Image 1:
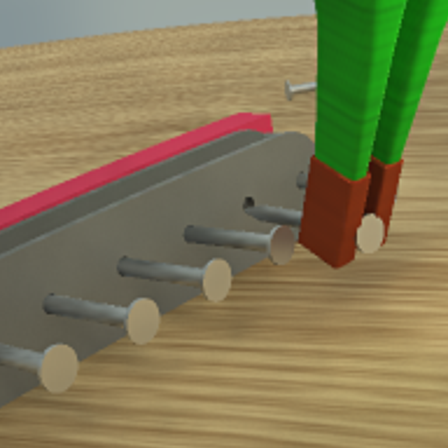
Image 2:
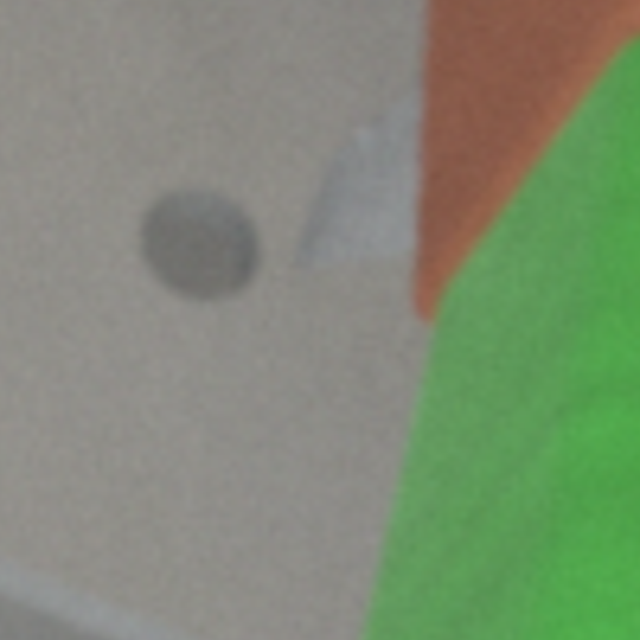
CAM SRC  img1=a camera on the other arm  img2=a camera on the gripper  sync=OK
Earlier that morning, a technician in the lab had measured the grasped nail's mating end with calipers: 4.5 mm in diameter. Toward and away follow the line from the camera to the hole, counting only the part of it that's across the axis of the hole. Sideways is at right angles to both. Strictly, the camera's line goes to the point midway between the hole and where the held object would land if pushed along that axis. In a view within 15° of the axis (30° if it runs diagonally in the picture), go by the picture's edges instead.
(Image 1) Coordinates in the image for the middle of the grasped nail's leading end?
[245, 210]
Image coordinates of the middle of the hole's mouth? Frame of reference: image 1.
[248, 205]
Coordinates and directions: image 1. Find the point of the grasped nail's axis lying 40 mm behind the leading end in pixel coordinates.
[350, 229]
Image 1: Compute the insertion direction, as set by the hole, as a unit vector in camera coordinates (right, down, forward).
[-0.76, -0.23, 0.61]
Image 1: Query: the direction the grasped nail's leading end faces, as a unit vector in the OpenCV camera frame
[-0.64, -0.30, 0.71]
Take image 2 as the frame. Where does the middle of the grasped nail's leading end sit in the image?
[301, 262]
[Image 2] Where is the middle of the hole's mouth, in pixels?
[200, 244]
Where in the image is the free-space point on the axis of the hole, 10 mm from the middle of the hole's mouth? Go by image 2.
[266, 131]
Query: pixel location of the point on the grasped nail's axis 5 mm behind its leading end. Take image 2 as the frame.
[354, 217]
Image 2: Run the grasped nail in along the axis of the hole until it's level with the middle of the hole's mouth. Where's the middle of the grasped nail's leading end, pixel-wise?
[288, 282]
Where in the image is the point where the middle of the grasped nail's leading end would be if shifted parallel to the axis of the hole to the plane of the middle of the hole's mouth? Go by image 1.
[240, 209]
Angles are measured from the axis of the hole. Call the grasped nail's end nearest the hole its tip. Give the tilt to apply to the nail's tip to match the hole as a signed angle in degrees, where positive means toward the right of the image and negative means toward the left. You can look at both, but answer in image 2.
+9°
